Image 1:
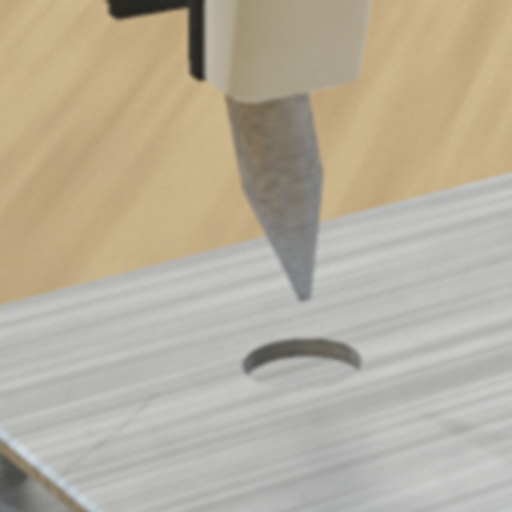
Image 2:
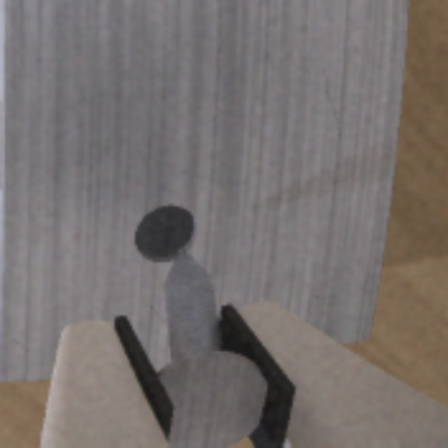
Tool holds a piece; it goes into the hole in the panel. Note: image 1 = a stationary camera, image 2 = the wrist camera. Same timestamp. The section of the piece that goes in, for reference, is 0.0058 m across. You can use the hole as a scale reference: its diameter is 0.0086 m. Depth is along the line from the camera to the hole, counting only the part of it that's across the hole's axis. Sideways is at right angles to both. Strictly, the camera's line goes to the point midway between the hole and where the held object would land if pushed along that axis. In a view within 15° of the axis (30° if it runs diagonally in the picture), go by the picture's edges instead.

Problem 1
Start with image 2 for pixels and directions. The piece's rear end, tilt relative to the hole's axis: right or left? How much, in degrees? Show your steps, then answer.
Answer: Tip at [181, 250]
30 mm back along its center line: [203, 392]
If it were straight, that would be at [251, 375]
The difference has a component of 50.3 px left
At about 10.09 px/mm, that's 50.3 / 10.09 = 5.0 mm
Its rear end leans asin(5.0 / 30) = 10° that way, so its tip points right
=> left, 10°
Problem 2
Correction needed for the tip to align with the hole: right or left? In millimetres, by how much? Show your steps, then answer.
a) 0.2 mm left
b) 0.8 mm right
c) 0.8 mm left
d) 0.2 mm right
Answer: Tip at [181, 250], hole at [166, 234]
Gap along the axis ≈ 5.3 mm
Pushed straight in, it lands at [172, 233]
Its miss has a component of 5.7 px right
Scale that way ≈ 7.56 px/mm
Offset = 5.7 / 7.56 = 0.8 mm
=> c
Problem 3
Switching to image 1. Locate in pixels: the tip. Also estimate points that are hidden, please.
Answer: [305, 299]
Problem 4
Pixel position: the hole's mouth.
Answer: [302, 362]
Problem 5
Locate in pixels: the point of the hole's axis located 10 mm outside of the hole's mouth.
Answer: [295, 234]
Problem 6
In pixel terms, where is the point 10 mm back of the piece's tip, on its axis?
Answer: [279, 165]
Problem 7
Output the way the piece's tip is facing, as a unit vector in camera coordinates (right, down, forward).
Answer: [0.12, 0.92, 0.38]
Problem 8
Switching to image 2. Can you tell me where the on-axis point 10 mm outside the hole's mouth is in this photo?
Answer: [184, 267]
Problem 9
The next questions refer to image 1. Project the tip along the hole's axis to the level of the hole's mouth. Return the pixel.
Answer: [308, 366]
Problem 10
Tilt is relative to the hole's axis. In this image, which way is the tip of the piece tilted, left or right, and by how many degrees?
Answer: Right, 7 degrees
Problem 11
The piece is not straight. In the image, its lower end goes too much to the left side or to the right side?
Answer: right
